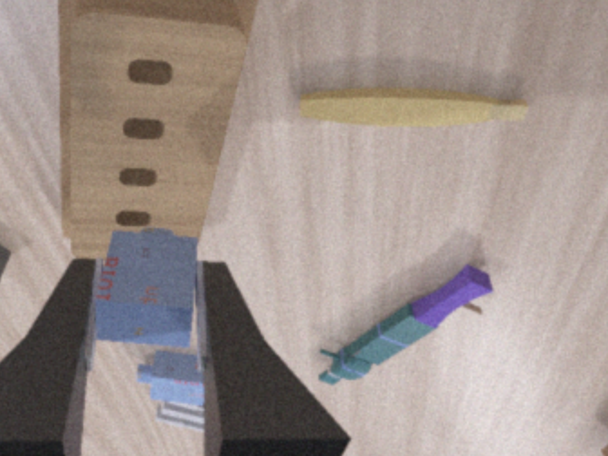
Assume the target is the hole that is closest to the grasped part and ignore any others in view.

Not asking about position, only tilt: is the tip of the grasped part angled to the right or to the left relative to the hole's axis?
right
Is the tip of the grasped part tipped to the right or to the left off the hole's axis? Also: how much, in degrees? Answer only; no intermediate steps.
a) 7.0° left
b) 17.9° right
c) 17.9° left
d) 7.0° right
d
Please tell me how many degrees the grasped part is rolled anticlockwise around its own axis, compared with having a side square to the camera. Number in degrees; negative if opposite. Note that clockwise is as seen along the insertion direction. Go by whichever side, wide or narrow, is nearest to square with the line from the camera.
4.3
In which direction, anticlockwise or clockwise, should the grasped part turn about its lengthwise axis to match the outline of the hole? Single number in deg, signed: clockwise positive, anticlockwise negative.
4.0
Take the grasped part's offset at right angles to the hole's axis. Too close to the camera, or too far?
Too far.
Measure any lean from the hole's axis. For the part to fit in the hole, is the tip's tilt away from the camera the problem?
Yes
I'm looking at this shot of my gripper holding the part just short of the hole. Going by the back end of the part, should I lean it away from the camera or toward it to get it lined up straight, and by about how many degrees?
Away from the camera, 11.6°
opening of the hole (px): [138, 177]
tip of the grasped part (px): [157, 235]
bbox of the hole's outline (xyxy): [119, 167, 157, 186]
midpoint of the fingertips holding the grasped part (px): [149, 265]
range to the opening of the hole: 14.6 cm
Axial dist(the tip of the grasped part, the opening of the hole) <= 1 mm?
no
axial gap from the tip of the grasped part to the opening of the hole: 16 mm
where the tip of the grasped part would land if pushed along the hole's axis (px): [155, 185]
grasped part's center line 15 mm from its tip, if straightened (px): [159, 291]
